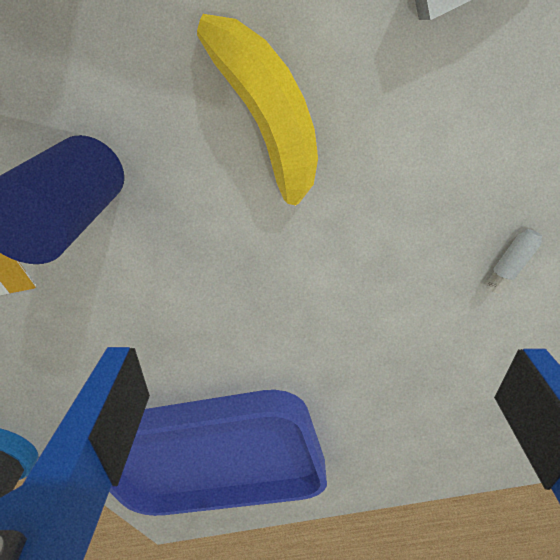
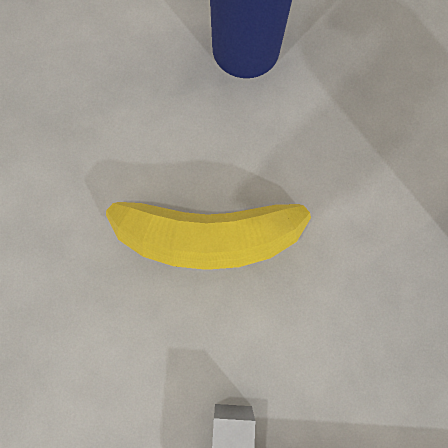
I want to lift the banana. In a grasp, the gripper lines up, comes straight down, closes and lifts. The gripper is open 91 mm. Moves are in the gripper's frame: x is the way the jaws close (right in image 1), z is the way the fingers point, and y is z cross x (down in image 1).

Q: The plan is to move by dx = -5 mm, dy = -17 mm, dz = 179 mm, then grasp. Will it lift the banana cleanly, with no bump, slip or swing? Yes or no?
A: Yes
